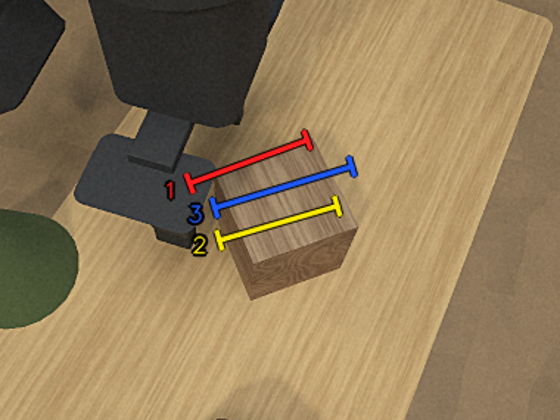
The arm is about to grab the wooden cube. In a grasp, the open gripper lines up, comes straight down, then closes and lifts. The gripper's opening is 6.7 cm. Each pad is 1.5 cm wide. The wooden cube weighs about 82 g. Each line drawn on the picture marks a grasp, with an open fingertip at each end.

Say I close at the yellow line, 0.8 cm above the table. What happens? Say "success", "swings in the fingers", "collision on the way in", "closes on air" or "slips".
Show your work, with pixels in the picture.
Open fingertips: (219, 240) and (337, 206)
Way in: clear.
The fingers overlap it by 4.3 cm from their tips.
Width at the pads: 5.1 cm
Once gripped, the pads press on it head-on.
Weight: about 82 g
Center of mass: (280, 221), 0.7 cm horizontally from the middle of where it's gripped
The pads can hold that.
Answer: success
